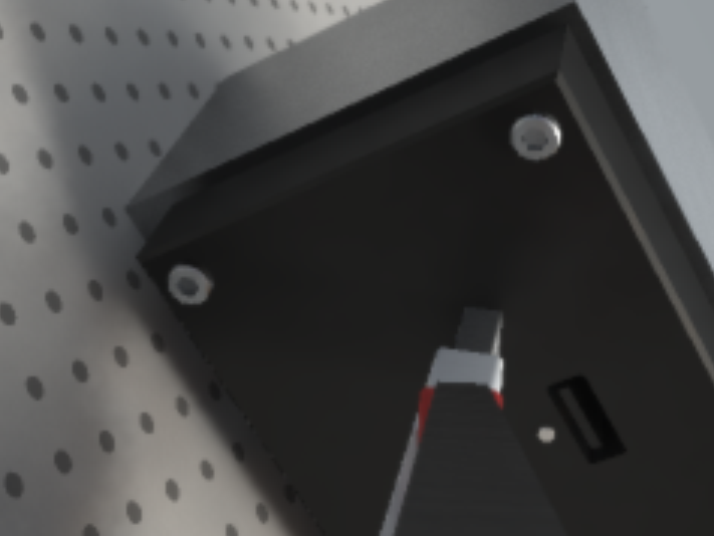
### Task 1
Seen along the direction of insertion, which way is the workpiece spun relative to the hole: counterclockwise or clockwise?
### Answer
It's spun clockwise.
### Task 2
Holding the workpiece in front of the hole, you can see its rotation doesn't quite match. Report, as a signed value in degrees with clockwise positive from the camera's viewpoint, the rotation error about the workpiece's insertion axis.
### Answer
+31 degrees
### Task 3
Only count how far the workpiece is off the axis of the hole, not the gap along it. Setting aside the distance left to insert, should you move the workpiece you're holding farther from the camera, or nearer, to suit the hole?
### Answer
Farther
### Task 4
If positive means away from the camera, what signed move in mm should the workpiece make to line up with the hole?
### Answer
+8 mm
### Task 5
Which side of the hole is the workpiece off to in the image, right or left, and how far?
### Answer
Left, 14 mm
